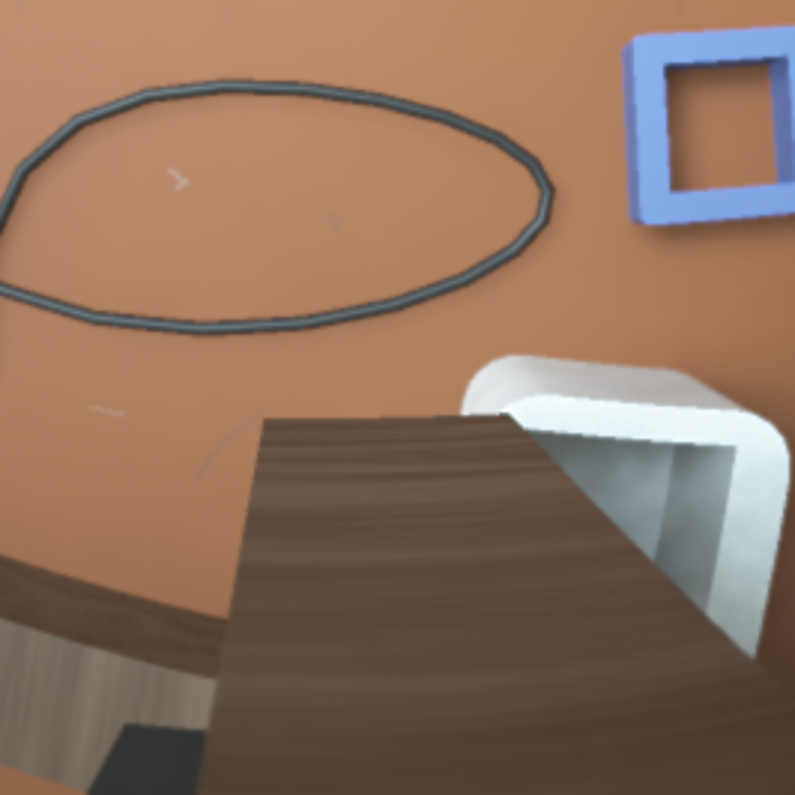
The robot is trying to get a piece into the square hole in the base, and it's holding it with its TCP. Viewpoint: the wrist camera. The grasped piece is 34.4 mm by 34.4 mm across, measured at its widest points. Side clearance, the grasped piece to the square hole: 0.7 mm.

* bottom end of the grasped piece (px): [389, 528]
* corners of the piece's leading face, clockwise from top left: [263, 417], [509, 412], [512, 627], [269, 635]
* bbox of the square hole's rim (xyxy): [490, 427, 737, 636]
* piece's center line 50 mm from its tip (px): [424, 660]
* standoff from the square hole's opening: 28 mm
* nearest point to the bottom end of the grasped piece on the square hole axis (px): [645, 586]
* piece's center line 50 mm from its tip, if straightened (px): [374, 653]
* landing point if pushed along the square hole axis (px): [394, 484]

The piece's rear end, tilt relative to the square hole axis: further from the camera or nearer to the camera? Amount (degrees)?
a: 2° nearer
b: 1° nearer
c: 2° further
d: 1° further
c

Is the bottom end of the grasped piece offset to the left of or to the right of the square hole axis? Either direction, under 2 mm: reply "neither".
left

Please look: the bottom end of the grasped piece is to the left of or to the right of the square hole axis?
left

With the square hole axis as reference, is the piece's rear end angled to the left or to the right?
right

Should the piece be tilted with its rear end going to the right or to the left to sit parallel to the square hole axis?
left

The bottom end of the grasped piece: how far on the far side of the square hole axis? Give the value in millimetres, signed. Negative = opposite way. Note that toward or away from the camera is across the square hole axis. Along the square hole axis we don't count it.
-19

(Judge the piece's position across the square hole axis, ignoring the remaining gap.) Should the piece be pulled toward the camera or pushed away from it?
pushed

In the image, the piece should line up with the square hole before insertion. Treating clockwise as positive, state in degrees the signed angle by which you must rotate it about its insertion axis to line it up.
+10°

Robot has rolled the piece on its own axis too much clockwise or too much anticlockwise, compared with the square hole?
anticlockwise
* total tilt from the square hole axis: 6°
